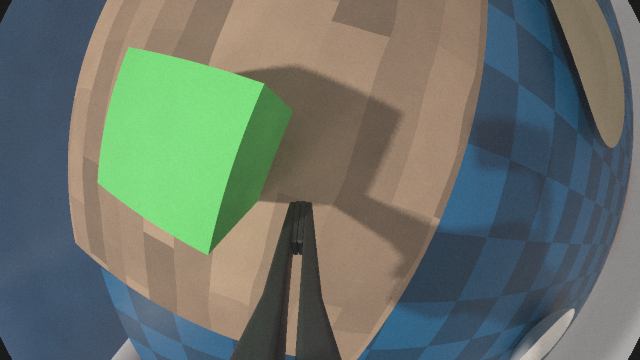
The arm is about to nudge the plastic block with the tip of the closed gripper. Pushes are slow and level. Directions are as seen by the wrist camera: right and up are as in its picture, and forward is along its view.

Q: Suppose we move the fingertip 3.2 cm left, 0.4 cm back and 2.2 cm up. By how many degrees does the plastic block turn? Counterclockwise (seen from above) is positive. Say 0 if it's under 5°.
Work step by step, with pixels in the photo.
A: The push goes from [301, 207] to [230, 157].
In the photo, it goes mostly left.
The center of mass is at [199, 139]. Projected to the push's height, it's at [208, 138].
The push's line passes through the center of mass.
Pushing left, through the center of mass, slides it with almost no turn.
Answer: 0
